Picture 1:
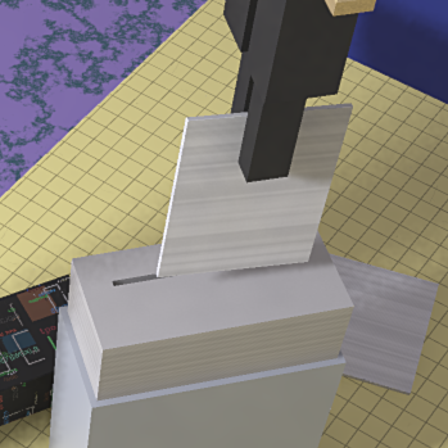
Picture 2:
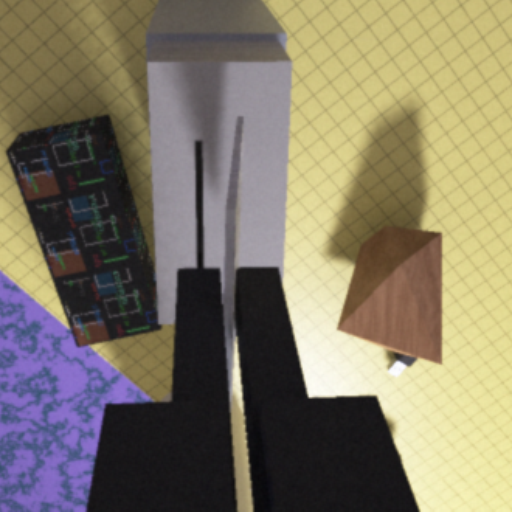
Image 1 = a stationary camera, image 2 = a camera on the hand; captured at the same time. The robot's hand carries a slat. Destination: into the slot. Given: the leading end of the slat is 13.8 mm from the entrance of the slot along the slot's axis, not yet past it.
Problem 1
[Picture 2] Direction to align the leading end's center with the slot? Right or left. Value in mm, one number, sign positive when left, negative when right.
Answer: 14.1
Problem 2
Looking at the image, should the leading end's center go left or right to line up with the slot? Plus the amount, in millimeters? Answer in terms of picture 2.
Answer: Left, 14.1 mm
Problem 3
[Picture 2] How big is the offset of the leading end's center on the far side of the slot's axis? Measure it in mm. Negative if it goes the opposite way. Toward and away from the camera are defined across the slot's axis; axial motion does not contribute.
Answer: -12.3
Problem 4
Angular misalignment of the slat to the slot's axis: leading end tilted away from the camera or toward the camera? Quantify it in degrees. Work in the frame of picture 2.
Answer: Away, 4°
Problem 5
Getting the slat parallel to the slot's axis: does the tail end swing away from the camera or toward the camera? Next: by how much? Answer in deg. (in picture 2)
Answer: Away, 4°
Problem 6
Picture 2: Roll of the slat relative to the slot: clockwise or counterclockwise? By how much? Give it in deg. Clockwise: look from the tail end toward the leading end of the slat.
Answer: Clockwise, 1°
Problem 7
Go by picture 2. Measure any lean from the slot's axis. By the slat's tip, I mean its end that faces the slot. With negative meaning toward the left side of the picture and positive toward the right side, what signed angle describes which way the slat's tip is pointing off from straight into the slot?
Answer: +5°
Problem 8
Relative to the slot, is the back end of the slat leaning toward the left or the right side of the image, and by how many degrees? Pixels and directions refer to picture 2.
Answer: Toward the left side, 5 degrees
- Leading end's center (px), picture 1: [232, 268]
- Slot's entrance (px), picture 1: [187, 271]
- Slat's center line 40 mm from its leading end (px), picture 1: [250, 192]
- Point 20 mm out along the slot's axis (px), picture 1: [193, 239]
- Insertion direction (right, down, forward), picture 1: [0.01, 0.61, 0.79]
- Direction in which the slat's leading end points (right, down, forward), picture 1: [-0.04, 0.69, 0.72]
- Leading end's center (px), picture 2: [237, 205]
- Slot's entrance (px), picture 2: [199, 221]
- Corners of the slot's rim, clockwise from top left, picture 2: [194, 140], [202, 140], [204, 294], [197, 294]
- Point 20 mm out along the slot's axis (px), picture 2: [200, 248]
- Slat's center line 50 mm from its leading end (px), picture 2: [232, 276]
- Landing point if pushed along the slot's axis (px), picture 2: [235, 188]
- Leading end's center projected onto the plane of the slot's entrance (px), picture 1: [227, 289]
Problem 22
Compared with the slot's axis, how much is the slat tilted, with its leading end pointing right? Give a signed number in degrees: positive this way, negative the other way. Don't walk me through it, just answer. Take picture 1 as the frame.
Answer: -1
